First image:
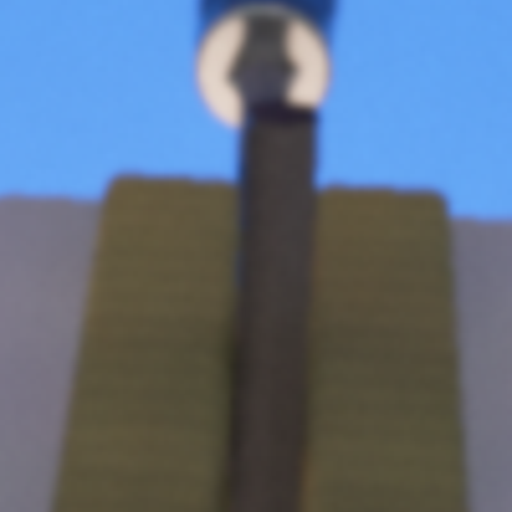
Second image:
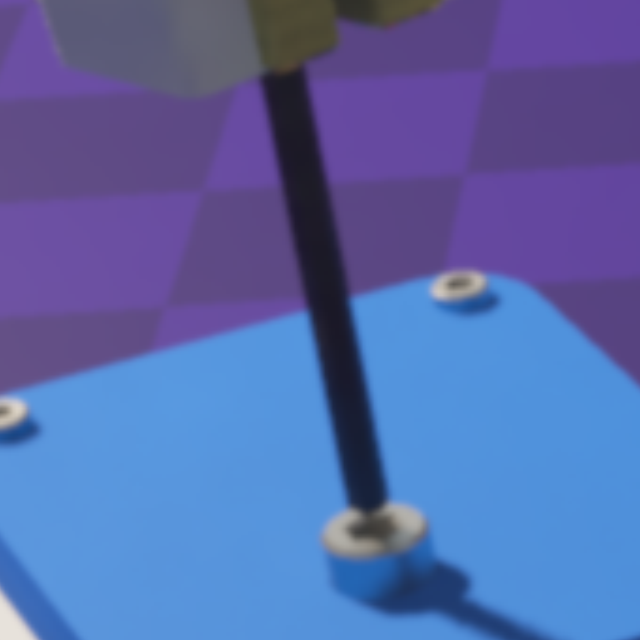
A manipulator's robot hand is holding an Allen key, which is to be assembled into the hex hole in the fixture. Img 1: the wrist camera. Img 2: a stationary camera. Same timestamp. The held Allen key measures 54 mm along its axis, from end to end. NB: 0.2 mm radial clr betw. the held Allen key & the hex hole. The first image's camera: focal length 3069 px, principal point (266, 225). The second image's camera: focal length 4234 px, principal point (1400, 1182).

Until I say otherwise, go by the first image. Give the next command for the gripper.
Roll the Allen key 20 deg clockwise, as seen from its tail end. Then push it straight in.
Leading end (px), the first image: (263, 84)
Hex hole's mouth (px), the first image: (263, 73)
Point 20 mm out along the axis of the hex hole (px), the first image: (263, 209)
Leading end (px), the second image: (369, 505)
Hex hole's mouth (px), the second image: (374, 527)
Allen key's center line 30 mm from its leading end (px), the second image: (291, 117)
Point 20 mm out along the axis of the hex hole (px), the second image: (323, 275)
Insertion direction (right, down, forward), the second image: [0.03, 0.79, 0.61]
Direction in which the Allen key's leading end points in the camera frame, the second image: [0.03, 0.79, 0.61]
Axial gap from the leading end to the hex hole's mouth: 1.7 mm
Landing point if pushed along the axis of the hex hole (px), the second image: (373, 526)
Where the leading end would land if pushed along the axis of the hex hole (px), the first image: (263, 74)
